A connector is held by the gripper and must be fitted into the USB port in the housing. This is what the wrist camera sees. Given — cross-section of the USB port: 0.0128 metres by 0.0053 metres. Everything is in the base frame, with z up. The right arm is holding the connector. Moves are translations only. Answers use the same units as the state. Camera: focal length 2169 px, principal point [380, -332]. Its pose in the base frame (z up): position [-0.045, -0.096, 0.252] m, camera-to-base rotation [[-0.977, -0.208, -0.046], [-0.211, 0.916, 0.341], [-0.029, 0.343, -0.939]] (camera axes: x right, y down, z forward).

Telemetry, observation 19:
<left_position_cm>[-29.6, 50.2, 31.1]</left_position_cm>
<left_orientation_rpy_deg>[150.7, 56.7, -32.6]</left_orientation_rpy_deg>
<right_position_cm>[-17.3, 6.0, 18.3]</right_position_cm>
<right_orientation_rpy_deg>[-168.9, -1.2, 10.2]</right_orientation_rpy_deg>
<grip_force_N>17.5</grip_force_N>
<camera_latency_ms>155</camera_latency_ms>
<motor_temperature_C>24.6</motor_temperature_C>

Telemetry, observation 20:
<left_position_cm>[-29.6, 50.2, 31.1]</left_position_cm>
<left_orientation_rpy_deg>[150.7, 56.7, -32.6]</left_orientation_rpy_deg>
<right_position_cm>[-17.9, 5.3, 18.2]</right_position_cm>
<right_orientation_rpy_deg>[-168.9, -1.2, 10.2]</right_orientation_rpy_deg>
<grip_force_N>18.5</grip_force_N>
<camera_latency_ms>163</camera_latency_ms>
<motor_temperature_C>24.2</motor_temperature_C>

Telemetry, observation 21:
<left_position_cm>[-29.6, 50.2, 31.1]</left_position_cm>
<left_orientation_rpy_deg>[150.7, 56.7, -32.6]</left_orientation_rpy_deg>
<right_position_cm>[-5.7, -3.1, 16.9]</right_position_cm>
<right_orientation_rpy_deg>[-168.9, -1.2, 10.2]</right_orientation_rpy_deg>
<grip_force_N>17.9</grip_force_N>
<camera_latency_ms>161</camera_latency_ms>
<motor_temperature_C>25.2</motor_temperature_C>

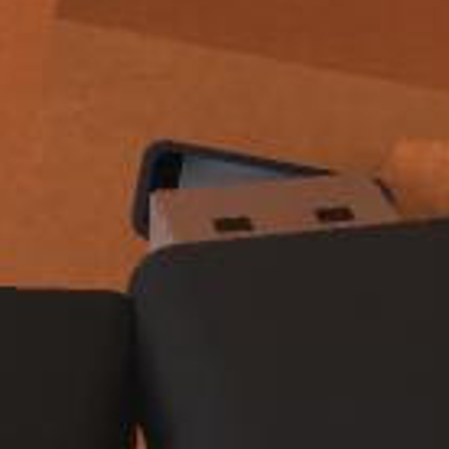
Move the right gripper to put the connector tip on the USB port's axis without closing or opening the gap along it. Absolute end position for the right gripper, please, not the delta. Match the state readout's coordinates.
[-5.7, -2.9, 16.9]
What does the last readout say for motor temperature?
25.2 C
